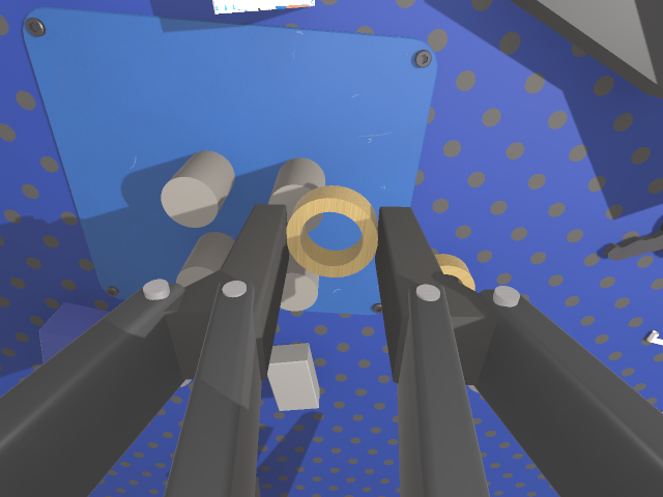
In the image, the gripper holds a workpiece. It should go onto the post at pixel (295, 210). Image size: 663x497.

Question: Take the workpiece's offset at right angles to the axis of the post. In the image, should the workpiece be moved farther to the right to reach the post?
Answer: No
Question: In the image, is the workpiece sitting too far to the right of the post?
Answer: Yes
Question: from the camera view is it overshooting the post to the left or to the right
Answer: to the right
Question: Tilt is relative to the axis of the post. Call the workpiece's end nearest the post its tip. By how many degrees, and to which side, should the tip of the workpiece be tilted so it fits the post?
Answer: 5° to the left
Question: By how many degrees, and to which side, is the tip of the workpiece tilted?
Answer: 5° to the right
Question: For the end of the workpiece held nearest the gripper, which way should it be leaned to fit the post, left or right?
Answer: right
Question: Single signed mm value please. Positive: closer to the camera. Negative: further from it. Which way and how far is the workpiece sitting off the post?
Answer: -1
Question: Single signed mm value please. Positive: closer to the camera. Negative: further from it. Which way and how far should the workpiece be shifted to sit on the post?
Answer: 1
